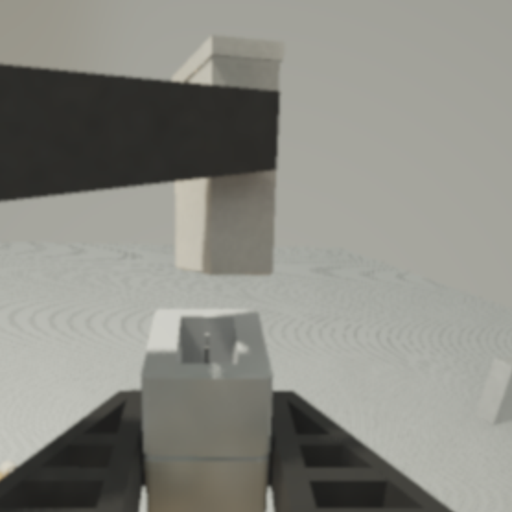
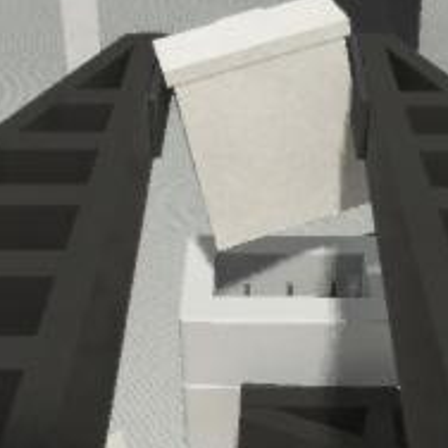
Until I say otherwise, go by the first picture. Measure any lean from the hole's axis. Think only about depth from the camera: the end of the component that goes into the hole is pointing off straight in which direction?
Toward the camera
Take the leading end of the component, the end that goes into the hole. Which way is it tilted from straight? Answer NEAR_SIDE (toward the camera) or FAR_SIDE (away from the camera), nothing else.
NEAR_SIDE
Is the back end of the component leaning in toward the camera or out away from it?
away
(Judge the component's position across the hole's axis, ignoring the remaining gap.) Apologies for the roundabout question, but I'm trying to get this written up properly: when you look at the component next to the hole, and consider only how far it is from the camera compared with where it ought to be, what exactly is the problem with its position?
It's too far from the camera
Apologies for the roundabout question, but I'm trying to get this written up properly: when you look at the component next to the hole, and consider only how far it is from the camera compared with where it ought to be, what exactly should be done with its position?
Move it closer to the camera
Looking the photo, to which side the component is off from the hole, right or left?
Right
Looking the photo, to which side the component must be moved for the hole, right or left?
Left
